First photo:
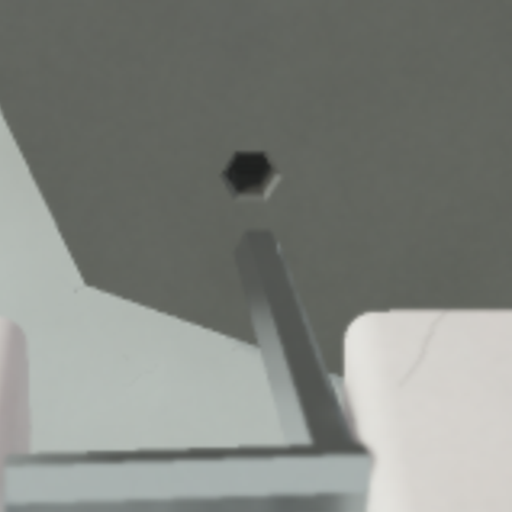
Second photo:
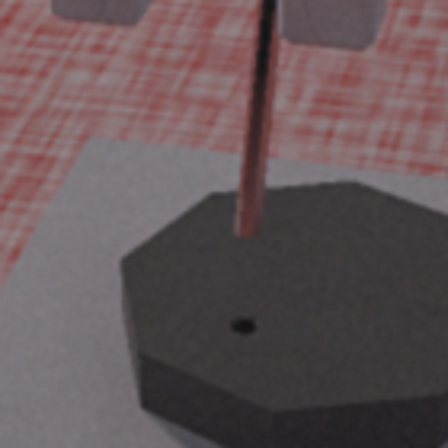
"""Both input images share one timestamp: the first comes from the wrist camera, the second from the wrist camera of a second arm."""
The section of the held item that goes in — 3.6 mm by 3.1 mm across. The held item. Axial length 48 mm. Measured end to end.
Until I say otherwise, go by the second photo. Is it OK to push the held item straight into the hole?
Not yet. Swing the held item's rear end 5° left and 11° closer to the camera, pivoting on its tip. Move the held item 0.7 mm closer to the camera. Then push it straight in.
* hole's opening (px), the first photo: (251, 176)
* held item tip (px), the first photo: (258, 251)
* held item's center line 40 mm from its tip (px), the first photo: (318, 437)
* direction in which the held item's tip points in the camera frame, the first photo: [-0.07, -0.13, 0.99]
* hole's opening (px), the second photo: (244, 325)
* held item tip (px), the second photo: (246, 234)
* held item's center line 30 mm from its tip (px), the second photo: (268, 22)
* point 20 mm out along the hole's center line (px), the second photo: (245, 206)
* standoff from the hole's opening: 15.0 mm
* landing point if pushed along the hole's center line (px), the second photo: (246, 322)
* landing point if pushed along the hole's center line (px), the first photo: (251, 167)
